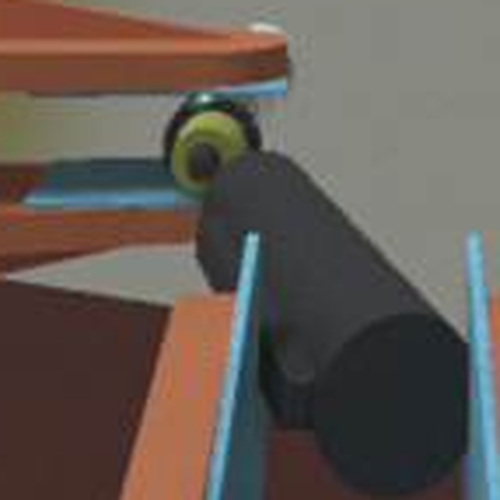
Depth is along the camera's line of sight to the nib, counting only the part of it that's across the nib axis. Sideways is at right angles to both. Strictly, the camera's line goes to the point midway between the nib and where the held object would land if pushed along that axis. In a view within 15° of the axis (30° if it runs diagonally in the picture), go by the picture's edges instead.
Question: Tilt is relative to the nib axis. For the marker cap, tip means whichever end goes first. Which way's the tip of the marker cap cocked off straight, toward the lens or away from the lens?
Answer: Away

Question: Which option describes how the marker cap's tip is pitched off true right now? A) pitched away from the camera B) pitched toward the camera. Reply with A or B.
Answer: A

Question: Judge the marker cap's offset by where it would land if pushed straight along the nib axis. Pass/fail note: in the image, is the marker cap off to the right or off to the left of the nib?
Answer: Off to the right

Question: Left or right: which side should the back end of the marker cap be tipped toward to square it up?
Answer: Left

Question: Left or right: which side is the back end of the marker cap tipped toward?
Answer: Right

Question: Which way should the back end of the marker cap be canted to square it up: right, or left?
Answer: It should be canted left.
